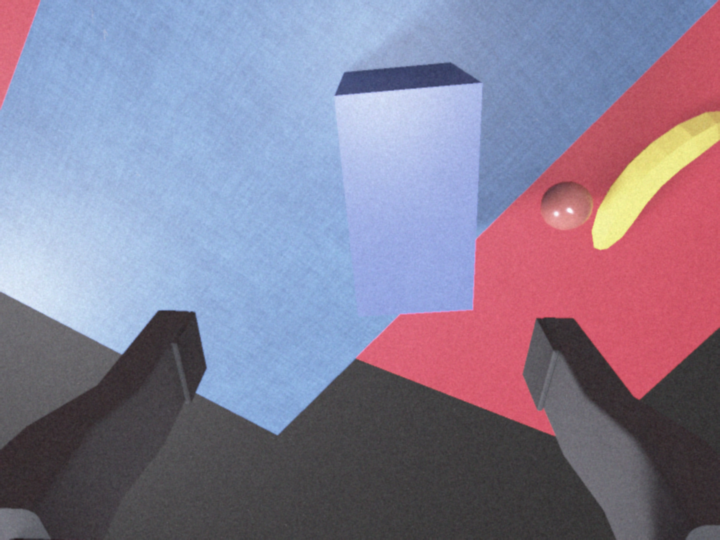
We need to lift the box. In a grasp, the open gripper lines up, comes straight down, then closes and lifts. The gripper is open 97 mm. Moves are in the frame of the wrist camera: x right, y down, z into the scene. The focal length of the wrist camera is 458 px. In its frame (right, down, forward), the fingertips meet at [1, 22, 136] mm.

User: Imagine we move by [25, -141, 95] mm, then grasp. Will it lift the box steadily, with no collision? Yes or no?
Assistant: No

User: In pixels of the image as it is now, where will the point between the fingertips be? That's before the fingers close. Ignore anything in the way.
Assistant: [412, 33]

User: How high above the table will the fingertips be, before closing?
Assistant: 61 mm

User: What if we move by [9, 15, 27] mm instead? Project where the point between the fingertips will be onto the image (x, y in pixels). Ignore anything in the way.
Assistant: [388, 372]

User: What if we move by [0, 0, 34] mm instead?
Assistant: [363, 328]
